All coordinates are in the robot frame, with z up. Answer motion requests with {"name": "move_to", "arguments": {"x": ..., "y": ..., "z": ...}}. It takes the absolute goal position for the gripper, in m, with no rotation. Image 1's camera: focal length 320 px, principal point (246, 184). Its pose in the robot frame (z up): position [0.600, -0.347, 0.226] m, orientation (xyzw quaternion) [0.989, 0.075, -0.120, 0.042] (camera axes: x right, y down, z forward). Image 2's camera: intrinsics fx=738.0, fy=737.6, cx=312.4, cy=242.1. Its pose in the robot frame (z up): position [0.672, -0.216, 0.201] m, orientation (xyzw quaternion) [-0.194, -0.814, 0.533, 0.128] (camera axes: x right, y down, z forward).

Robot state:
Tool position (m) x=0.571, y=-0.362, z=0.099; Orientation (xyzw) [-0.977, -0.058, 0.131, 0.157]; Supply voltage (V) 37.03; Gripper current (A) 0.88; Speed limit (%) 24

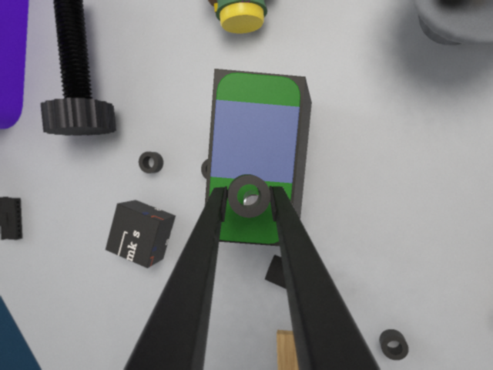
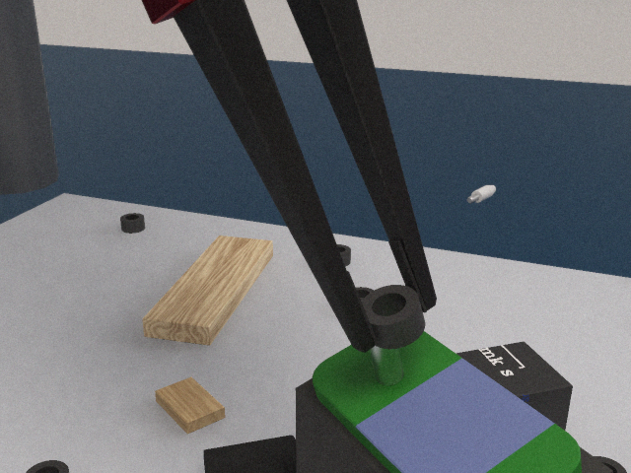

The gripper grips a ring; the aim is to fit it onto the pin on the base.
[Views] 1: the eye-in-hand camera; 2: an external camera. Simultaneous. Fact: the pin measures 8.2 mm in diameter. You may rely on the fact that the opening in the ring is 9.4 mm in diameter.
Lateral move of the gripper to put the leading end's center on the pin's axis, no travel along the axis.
{"name": "move_to", "arguments": {"x": 0.574, "y": -0.366, "z": 0.098}}
